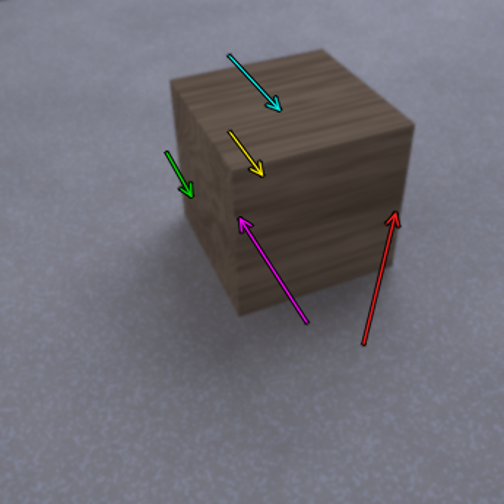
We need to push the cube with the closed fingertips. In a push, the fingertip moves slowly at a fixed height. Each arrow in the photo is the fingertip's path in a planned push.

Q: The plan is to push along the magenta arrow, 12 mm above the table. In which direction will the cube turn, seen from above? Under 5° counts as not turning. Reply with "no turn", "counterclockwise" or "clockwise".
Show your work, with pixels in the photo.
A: The push goes from (306, 322) to (240, 219).
In the photo, it goes mostly up.
The center of mass is at (283, 174). Projected to the push's height, it's at (282, 212).
The push's line passes left of the center of mass.
Pushing up, left of the center of mass, turns it clockwise.
Answer: clockwise
